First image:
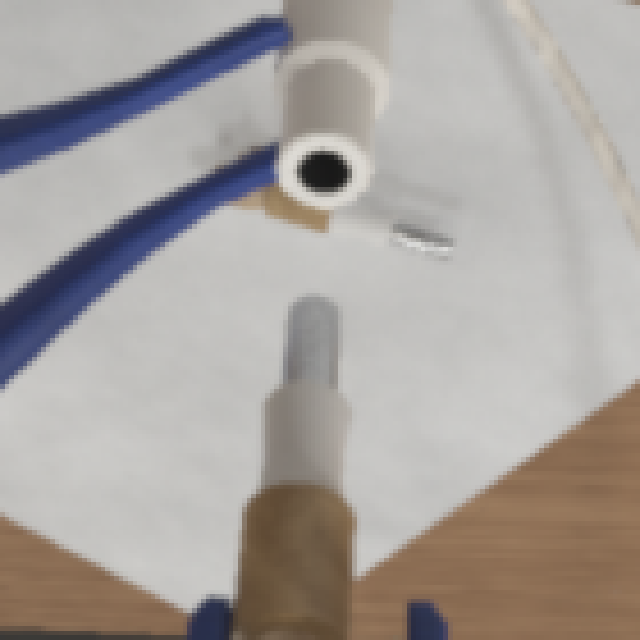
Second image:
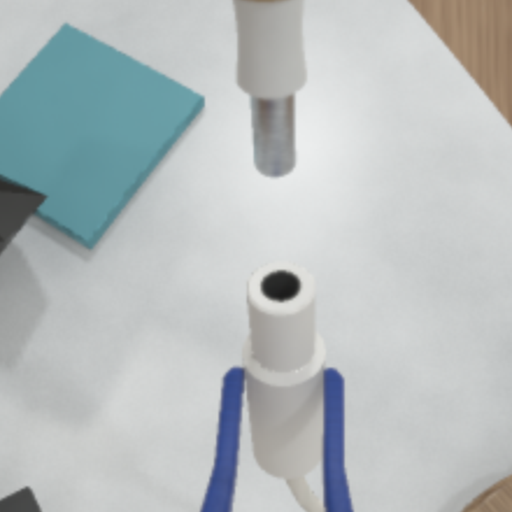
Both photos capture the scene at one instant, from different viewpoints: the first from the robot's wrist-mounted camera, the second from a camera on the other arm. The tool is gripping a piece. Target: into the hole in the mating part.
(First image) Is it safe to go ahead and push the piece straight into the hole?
Yes. It's lined up and straight, so slide it straight in.
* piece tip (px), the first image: (314, 315)
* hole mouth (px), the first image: (324, 172)
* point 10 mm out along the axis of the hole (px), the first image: (319, 231)
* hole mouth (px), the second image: (280, 285)
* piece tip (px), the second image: (275, 164)
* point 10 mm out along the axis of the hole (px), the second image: (278, 237)
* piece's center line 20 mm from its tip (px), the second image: (269, 27)
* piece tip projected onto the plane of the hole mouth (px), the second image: (280, 284)
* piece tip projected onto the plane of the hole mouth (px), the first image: (325, 171)
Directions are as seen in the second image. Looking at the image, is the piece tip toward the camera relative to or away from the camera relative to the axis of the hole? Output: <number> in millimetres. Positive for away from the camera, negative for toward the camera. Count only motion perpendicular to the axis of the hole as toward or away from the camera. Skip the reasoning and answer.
0.2
